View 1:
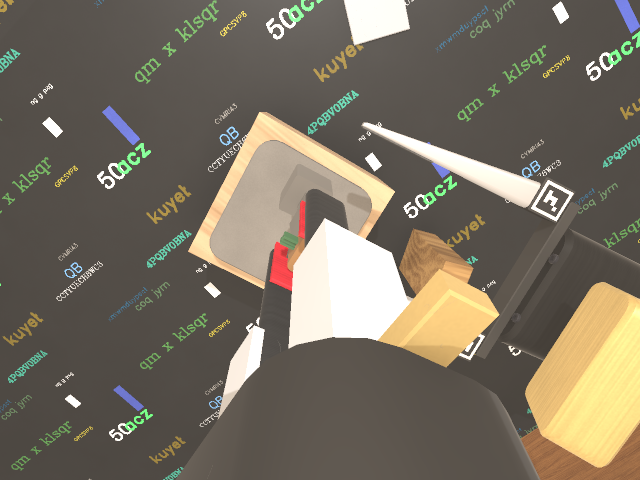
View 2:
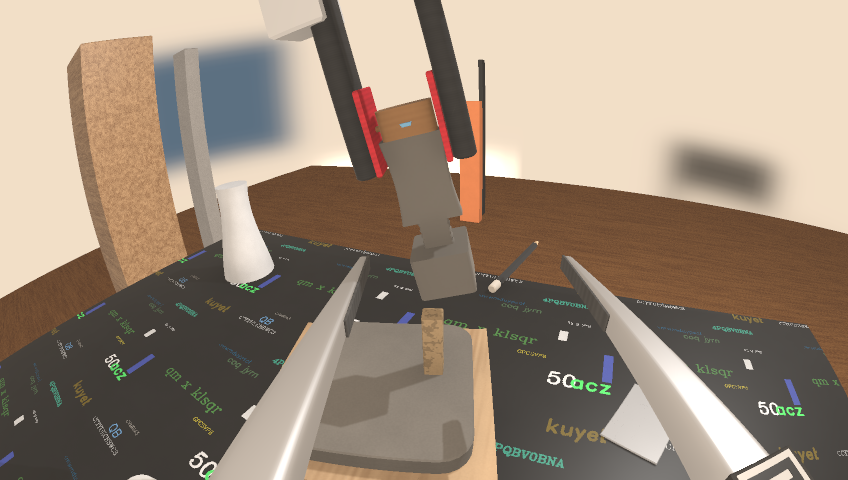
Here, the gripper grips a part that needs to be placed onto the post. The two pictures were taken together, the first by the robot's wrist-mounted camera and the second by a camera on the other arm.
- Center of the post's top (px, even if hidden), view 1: (300, 194)
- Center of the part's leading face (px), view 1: (305, 187)
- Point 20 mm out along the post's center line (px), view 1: (300, 201)
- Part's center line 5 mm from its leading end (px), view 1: (305, 191)
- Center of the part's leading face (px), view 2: (449, 281)
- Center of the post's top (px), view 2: (432, 314)
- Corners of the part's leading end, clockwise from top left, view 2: (425, 271), (474, 262), (477, 292), (421, 301)
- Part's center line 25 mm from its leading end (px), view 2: (433, 220)
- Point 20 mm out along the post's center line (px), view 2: (430, 267)
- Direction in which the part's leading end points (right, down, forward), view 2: [0.24, 0.87, 0.44]
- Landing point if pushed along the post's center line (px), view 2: (449, 313)
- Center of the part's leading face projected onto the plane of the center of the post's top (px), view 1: (305, 183)
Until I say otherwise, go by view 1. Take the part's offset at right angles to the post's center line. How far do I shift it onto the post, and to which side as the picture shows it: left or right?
2.8 mm to the left
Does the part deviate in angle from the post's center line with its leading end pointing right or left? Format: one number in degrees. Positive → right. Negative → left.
2
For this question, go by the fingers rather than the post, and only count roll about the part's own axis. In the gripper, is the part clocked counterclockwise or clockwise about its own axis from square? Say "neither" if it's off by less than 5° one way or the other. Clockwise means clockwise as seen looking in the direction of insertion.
neither
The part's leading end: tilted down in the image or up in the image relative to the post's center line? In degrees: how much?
12° up
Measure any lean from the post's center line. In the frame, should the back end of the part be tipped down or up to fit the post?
up
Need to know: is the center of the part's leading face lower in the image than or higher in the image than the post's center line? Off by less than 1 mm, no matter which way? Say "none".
Higher
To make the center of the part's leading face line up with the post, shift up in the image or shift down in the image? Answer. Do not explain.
Down
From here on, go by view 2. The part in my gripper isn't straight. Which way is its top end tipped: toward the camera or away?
Toward the camera.
